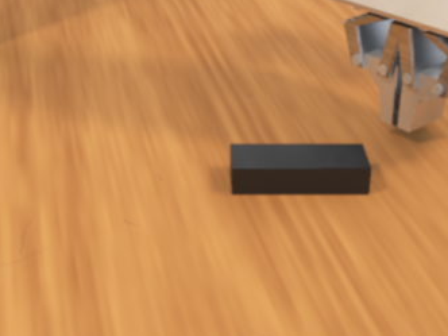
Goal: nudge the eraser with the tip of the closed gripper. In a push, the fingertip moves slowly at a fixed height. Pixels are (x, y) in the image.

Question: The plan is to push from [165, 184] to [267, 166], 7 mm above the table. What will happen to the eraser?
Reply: It slides along with almost no turn.
